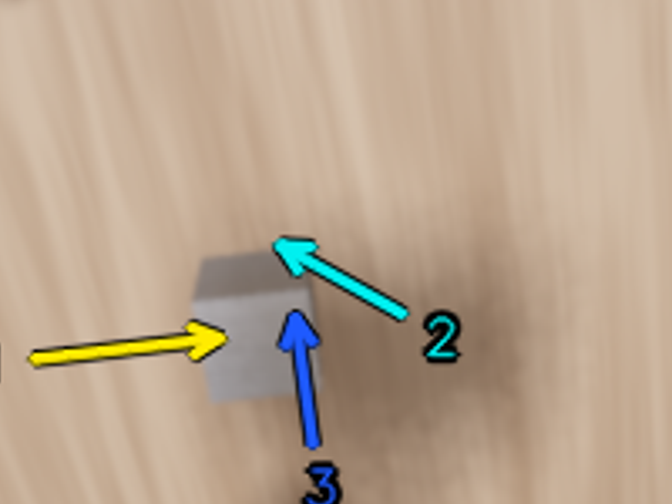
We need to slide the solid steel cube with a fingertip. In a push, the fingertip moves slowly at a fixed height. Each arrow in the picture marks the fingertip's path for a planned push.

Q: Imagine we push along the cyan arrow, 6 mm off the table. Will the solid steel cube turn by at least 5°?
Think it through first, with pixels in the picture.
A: The push goes from (402, 313) to (281, 245).
In the picture, it goes mostly left.
The center of mass is at (259, 322). Projected to the push's height, it's at (260, 313).
The push's line passes above the center of mass.
Pushing left, above the center of mass, turns it counterclockwise.
Answer: Yes
